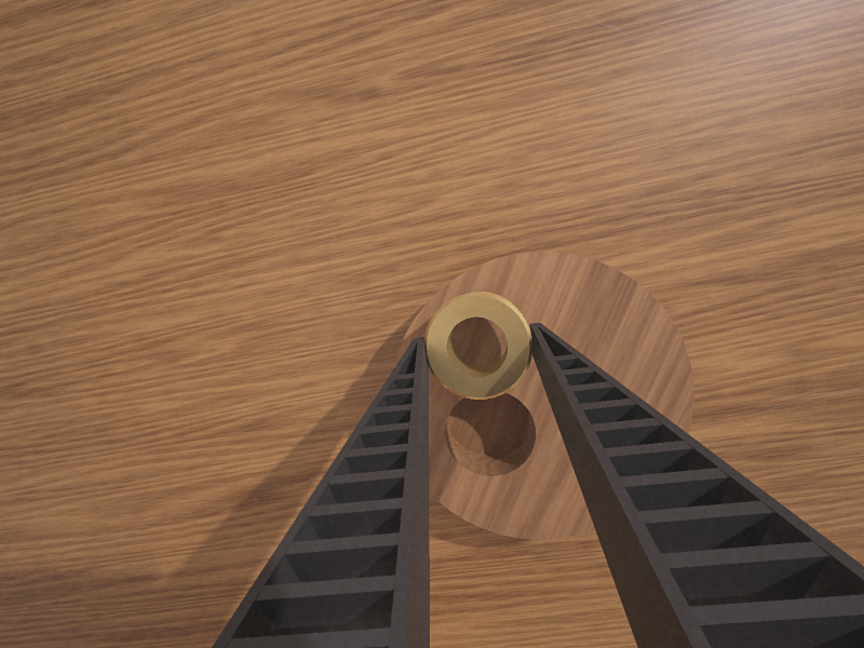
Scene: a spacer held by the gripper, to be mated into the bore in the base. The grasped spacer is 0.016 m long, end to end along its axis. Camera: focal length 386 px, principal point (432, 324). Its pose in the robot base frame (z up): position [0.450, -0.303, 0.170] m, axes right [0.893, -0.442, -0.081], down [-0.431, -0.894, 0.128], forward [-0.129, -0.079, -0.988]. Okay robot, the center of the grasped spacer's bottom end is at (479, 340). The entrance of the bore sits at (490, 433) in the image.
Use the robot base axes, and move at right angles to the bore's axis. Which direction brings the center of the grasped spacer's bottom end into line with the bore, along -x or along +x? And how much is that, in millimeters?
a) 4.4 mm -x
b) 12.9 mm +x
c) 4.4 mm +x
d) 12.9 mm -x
d
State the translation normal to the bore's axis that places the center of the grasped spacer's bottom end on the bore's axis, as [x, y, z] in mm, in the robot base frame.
[-12.9, -37.2, 0.0]
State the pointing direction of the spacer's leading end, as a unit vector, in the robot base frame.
[0.08, -0.06, -0.99]
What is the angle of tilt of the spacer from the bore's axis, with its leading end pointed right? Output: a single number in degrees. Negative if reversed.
5
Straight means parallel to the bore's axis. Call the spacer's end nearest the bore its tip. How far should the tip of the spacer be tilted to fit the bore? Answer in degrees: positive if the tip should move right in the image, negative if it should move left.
-5°
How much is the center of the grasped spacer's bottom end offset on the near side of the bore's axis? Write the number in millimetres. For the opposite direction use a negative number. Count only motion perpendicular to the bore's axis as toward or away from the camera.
39.3
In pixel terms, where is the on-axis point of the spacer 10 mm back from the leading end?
(478, 344)
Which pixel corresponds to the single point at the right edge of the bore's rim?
(535, 426)
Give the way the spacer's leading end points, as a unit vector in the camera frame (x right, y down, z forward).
[0.18, -0.10, 0.98]
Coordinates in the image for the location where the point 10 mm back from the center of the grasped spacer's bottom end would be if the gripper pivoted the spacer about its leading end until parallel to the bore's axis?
(480, 345)
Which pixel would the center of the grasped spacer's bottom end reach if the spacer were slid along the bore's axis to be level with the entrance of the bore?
(479, 337)
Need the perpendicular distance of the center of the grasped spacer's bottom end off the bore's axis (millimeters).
39.4
